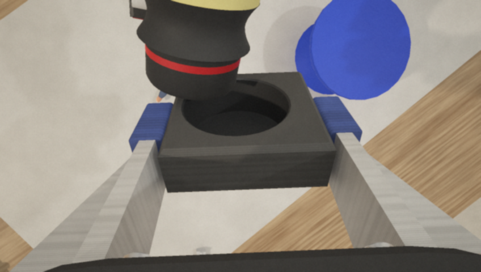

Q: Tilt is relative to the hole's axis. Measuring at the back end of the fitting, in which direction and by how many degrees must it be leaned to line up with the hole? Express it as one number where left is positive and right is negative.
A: +12°
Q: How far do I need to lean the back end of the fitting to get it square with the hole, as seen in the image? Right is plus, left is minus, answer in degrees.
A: -12°
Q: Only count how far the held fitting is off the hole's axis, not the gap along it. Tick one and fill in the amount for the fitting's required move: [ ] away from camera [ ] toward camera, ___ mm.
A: Toward camera, 14.0 mm
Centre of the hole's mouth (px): [236, 102]
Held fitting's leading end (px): [192, 77]
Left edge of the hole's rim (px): [183, 107]
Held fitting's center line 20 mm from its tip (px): [197, 21]
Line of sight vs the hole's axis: 59°
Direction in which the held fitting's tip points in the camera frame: [-0.19, 0.77, 0.61]
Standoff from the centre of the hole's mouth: 3.4 mm
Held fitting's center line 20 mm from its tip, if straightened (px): [183, 20]
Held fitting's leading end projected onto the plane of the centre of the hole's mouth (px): [193, 86]
